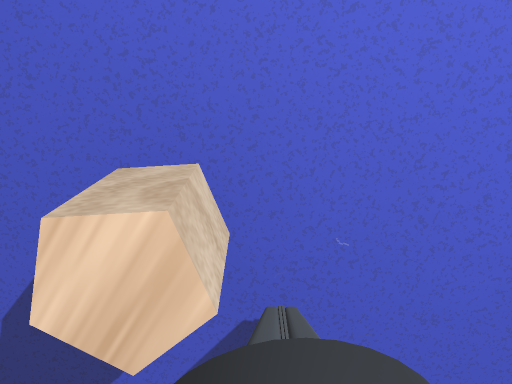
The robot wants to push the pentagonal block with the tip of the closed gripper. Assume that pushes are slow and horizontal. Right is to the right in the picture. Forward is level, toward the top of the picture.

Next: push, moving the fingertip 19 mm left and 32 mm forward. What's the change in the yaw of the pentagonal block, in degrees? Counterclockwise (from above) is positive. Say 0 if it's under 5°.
37
